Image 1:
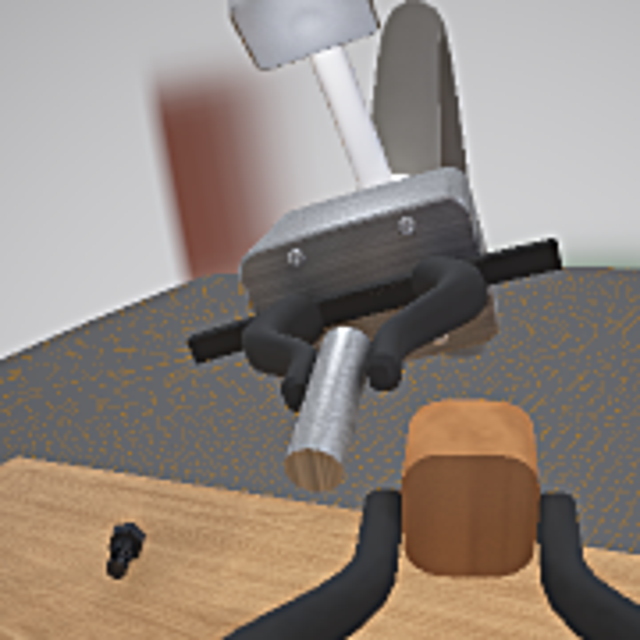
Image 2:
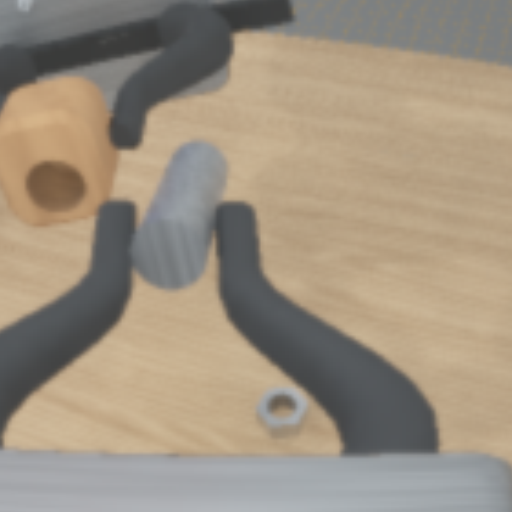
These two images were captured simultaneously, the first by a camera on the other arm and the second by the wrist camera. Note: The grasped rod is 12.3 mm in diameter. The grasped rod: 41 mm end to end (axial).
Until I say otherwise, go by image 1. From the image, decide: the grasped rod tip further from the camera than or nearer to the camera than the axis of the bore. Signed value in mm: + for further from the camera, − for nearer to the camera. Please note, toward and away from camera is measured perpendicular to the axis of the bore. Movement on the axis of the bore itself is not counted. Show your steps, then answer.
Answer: Image 1: tip at [313, 470], bore at [465, 469]
Image 2: tip at [198, 169], bore at [55, 186]
Let g be the gap along the axis, d the offset away from image 1's camera, and s the offset to the right in image 1
s ≈ -29.5 mm
In image 1 it looks -1.0 mm out along the axis: 0.56 g - 0.82 d - 0.14 s = -1.0
In image 2 it looks -12.5 mm out along the axis: 0.53 g + 0.6 d + 0.59 s = -12.5
Solving: g = 1.2 mm, d = 7.1 mm
=> 7.1
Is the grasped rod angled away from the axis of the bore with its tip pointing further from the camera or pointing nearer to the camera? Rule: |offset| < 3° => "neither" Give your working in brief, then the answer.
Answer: Tip at [313, 470]
30 mm back along its center line: [339, 377]
If it were straight, that would be at [335, 397]
The difference has a component of 22.0 px nearer to the camera
At about 3.81 px/mm, that's 22.0 / 3.81 = 5.8 mm
Its back end leans asin(5.8 / 30) = 11° that way, so its tip points further from the camera
=> Further
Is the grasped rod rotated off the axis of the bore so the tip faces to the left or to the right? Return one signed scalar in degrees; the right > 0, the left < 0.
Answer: -1
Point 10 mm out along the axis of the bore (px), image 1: [466, 441]
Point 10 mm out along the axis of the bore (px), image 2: [47, 212]
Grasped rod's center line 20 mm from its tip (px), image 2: [185, 206]
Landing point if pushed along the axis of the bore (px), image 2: [198, 166]
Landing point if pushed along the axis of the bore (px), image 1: [312, 474]
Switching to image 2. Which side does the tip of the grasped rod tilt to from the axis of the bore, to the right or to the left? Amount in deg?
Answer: Right, 7°
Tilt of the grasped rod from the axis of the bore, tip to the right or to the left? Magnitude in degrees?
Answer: Right, 7°
